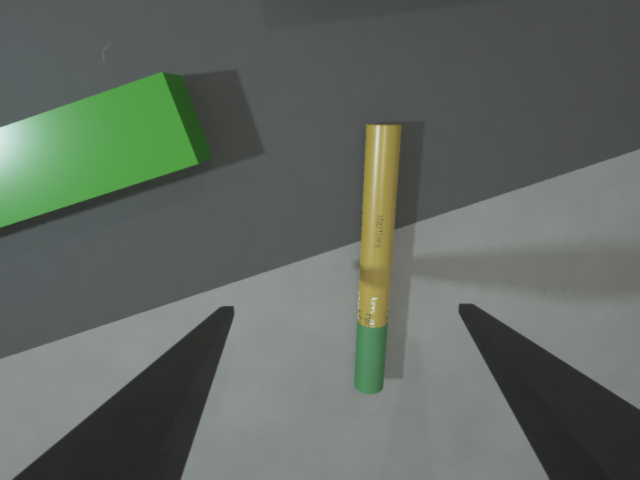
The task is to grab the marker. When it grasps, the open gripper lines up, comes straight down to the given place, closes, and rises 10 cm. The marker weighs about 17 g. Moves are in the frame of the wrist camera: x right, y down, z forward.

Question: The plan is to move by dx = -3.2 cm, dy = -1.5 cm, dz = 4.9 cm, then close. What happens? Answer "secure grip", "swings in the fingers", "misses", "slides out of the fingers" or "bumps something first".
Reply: bumps something first
